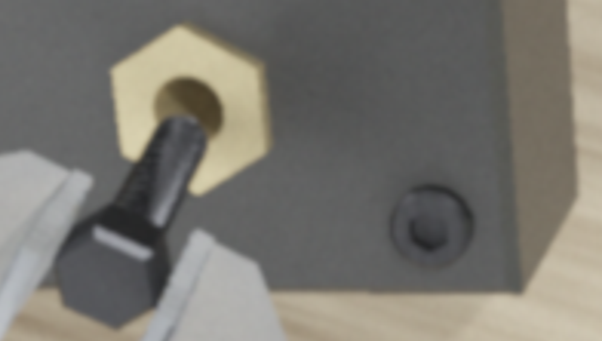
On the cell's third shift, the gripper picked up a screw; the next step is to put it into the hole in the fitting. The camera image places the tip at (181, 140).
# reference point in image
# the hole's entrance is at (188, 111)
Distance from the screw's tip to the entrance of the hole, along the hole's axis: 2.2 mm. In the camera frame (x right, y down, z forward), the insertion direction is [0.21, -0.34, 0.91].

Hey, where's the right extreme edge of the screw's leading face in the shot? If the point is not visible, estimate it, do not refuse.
(210, 140)
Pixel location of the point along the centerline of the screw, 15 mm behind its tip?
(122, 250)
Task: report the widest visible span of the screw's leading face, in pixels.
61 px
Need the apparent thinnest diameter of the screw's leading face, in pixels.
52 px
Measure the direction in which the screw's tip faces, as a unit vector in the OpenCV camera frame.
[0.13, -0.49, 0.86]
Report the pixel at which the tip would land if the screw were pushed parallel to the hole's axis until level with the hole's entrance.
(192, 129)
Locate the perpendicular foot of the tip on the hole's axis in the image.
(177, 121)
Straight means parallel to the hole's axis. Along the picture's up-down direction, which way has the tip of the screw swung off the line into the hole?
Upward
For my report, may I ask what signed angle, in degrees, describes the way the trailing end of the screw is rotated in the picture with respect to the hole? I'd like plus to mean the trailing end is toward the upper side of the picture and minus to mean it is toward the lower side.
-9°
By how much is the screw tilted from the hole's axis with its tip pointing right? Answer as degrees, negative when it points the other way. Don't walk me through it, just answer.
-5
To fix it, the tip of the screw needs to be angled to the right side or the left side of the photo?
It needs to be angled to the right side.
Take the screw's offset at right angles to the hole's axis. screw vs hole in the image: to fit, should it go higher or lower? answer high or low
high
